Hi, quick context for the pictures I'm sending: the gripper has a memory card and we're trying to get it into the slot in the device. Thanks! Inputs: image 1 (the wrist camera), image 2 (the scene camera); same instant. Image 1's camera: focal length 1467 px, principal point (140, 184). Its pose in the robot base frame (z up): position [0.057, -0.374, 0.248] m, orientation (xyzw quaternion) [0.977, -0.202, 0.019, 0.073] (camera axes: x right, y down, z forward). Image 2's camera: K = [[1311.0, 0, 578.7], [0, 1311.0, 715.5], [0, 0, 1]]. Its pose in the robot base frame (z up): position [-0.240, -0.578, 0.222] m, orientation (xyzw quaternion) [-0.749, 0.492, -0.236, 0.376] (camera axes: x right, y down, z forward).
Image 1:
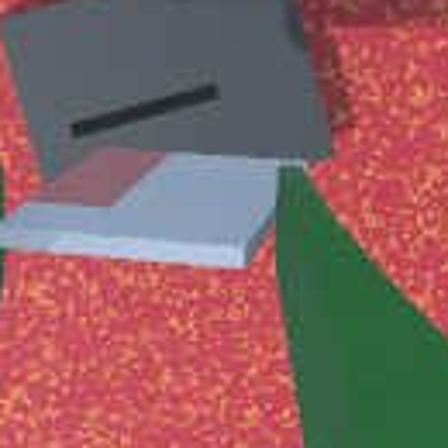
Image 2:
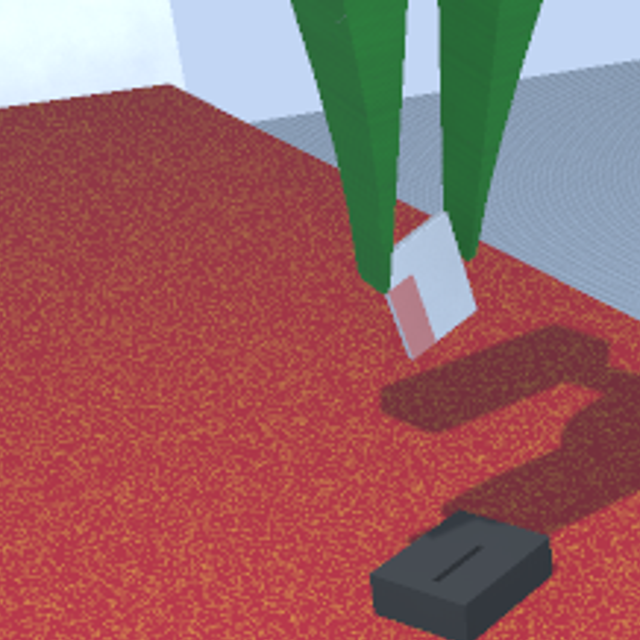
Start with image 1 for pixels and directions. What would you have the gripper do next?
Swing the memory card's rear end 20° right and 7° up in the image, pivoting on its leading end. Twist it 16° counterclockwise, as seen from its rear end. Move the memory card 1.4 mm left. Then push it straight in.
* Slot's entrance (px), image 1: (144, 110)
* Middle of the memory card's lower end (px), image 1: (201, 163)
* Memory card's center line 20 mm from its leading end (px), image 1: (152, 212)
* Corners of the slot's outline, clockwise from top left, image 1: (69, 124), (216, 82), (220, 97), (73, 139)
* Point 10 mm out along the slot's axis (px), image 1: (149, 116)
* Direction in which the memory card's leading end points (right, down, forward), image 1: [0.28, -0.25, 0.92]
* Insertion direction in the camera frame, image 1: [-0.07, -0.13, 0.99]
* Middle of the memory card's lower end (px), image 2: (443, 333)
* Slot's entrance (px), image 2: (459, 563)
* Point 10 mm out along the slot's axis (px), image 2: (456, 534)
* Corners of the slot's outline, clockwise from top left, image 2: (432, 580), (478, 544), (485, 546), (438, 582)
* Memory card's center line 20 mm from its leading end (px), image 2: (423, 274)
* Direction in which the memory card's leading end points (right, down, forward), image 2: [0.18, 0.54, 0.82]
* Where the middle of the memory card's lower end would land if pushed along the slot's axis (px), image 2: (461, 561)
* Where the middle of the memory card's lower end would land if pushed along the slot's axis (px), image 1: (153, 108)
